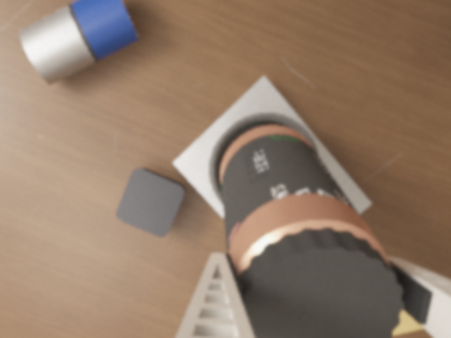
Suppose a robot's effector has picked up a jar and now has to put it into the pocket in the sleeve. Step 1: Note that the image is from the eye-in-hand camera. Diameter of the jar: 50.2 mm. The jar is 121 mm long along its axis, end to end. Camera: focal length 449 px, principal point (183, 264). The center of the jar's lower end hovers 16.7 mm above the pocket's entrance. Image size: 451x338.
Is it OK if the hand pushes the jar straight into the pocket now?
No. Tilt the jar's back end 19 deg up in the image, pivoting on its leading end. Move the jar 1.4 mm up in the image. Then push it straight in.
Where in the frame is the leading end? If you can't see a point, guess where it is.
(268, 172)
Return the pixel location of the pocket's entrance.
(264, 169)
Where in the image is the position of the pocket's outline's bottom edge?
(262, 217)
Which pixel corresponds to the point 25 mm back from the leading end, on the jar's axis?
(274, 191)
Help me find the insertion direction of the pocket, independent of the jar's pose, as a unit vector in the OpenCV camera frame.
[0.03, -0.22, 0.98]
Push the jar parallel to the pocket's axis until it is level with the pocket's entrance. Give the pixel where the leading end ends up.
(263, 172)
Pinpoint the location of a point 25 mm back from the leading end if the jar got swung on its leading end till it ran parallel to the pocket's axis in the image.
(276, 173)
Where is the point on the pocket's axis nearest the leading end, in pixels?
(269, 170)
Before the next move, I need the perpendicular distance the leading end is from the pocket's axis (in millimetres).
1.6
